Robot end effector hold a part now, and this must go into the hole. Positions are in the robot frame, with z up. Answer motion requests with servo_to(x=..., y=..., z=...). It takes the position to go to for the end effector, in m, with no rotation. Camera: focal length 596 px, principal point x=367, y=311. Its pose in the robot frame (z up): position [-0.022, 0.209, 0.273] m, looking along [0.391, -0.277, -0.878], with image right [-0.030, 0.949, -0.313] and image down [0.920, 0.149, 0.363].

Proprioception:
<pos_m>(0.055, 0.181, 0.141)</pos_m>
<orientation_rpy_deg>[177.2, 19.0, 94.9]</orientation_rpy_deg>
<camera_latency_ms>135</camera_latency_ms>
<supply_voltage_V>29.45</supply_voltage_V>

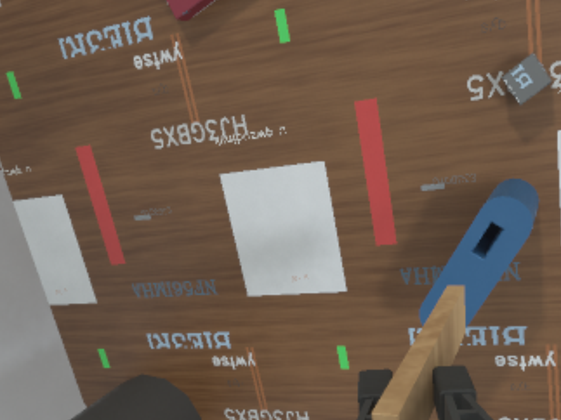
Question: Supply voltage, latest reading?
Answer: 29.45 V

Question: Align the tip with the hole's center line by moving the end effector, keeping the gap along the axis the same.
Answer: servo_to(x=0.054, y=0.180, z=0.141)

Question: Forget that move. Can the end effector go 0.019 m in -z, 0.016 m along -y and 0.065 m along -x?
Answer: servo_to(x=-0.010, y=0.165, z=0.122)
